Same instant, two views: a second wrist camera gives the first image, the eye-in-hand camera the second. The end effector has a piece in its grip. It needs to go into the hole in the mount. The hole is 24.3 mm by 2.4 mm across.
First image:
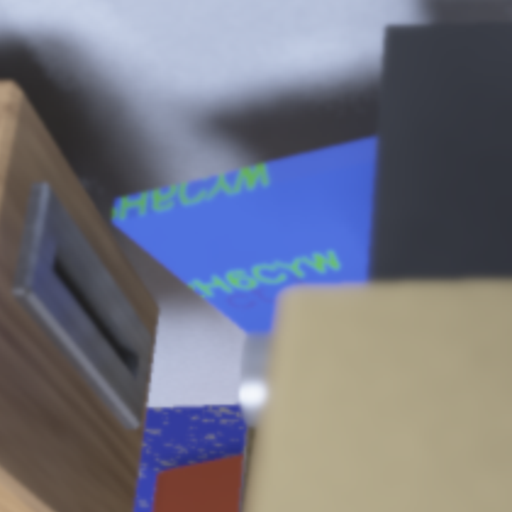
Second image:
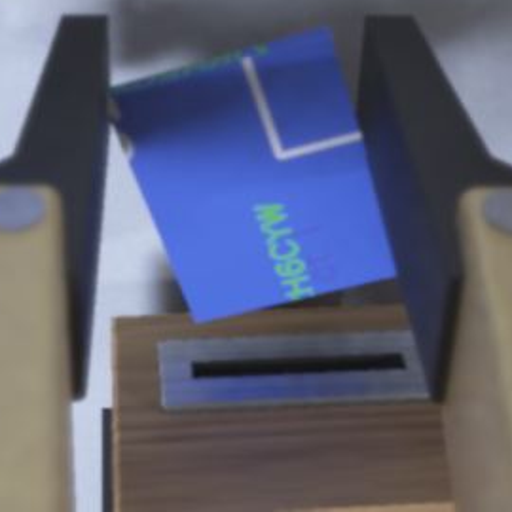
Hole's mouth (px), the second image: (298, 365)

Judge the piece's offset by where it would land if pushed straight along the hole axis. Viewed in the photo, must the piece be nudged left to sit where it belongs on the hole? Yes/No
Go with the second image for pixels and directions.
No
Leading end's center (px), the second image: (297, 293)
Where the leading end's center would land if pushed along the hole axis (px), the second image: (294, 340)
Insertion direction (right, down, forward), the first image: [-1.00, 0.02, 0.04]
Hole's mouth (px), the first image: (100, 317)

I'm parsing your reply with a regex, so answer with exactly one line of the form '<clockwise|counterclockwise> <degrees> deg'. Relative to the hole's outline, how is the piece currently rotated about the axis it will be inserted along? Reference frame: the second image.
clockwise 4 deg
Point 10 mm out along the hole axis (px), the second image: (303, 299)
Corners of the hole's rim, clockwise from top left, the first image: (56, 241), (139, 356), (136, 380), (51, 269)
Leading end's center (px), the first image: (191, 277)
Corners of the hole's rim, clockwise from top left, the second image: (190, 361), (402, 352), (407, 369), (192, 379)

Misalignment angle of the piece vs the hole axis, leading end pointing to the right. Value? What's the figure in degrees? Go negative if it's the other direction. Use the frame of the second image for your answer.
18
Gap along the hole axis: 7.4 mm
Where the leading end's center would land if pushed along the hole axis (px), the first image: (106, 279)
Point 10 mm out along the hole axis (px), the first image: (216, 314)

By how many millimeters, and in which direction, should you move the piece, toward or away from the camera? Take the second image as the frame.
3.5 mm toward the camera

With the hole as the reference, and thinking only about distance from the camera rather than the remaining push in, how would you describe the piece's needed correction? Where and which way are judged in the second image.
Closer to the camera
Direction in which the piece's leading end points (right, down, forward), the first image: [-0.93, 0.22, 0.28]
